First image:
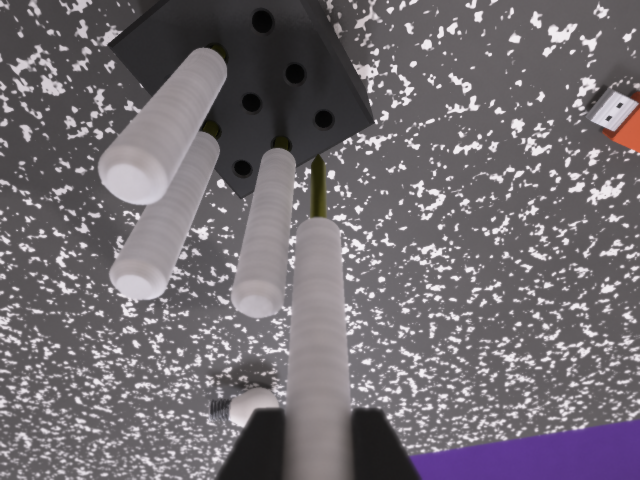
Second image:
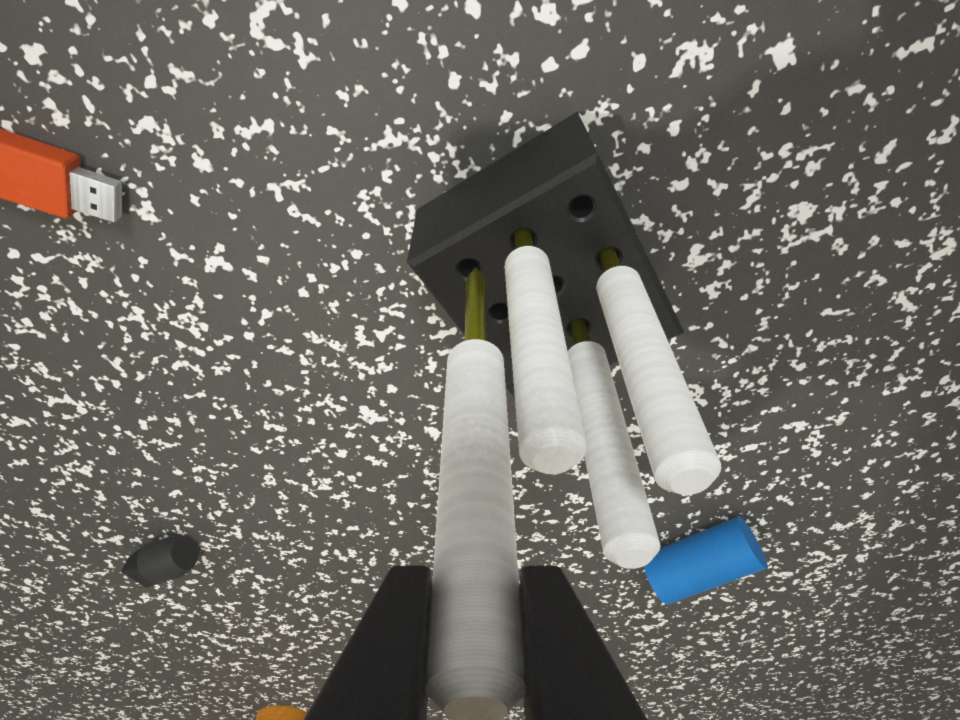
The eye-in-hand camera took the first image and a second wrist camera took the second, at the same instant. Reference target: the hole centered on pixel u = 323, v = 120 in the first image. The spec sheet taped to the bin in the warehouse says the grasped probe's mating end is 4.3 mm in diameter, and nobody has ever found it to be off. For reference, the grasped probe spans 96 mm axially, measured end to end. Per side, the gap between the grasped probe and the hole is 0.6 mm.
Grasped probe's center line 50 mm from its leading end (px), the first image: (318, 271)

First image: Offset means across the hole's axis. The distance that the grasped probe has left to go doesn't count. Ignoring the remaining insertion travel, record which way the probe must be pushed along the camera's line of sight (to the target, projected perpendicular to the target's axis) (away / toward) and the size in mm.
Toward, 7 mm

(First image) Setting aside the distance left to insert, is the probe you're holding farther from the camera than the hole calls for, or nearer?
Farther
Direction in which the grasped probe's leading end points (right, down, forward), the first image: [0.00, -0.67, 0.74]
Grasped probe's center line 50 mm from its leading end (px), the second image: (475, 406)
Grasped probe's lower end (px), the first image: (318, 154)
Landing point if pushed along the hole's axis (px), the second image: (475, 247)

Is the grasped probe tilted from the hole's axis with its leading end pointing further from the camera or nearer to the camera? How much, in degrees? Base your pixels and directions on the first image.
Nearer, 3°

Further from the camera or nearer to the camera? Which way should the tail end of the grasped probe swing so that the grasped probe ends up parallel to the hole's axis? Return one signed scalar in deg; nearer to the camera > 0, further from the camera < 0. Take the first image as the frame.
+3
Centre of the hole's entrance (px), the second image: (469, 269)
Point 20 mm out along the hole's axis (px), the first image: (324, 148)
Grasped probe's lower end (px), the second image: (475, 268)
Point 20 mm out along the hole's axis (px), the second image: (468, 313)

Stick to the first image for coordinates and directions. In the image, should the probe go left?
No

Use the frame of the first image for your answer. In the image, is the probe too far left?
Yes
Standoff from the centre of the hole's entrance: 10 mm
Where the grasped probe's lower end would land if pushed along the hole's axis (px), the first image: (318, 139)
